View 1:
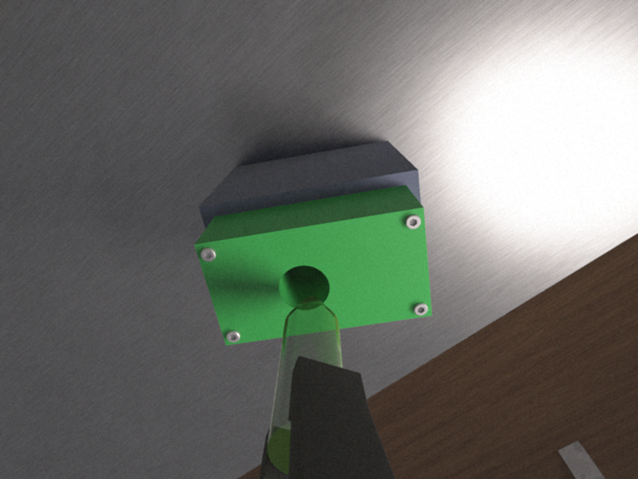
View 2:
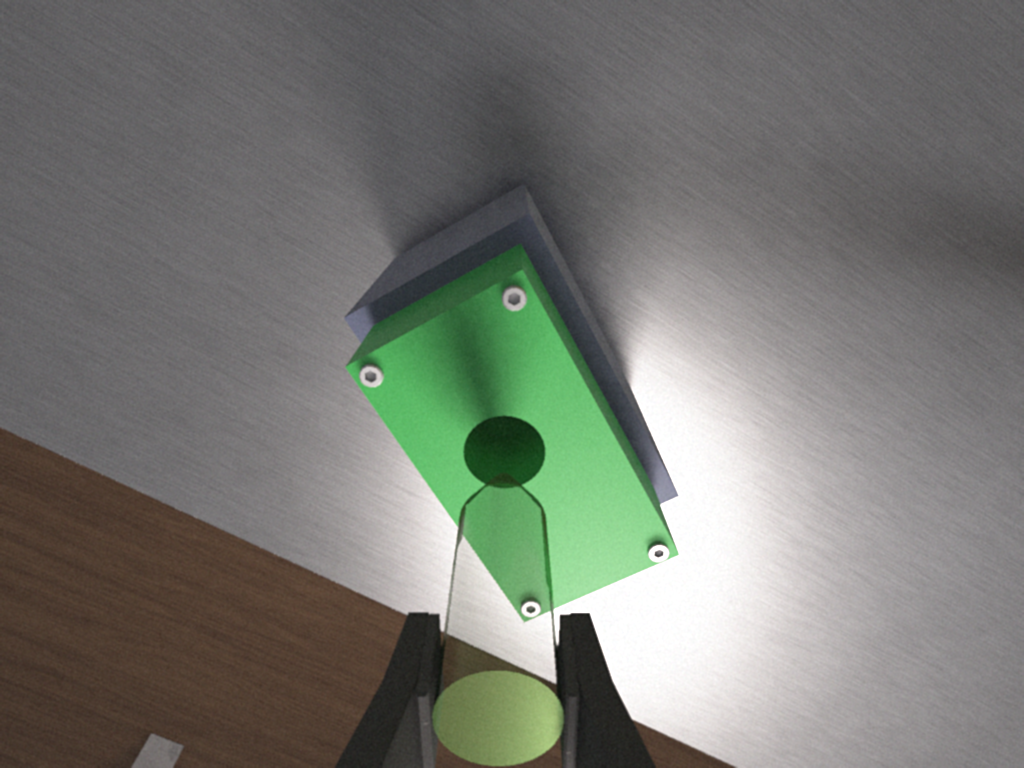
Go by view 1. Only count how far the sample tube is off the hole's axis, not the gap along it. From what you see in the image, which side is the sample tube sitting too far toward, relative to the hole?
The right

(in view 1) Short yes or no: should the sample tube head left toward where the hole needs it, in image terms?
Yes

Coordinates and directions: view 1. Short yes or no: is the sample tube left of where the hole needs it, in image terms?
No

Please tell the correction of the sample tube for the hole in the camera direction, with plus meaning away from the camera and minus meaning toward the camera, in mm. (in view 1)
-1.4 mm

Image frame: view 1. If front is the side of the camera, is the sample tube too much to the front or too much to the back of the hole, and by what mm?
Too much to the back, 1.4 mm.
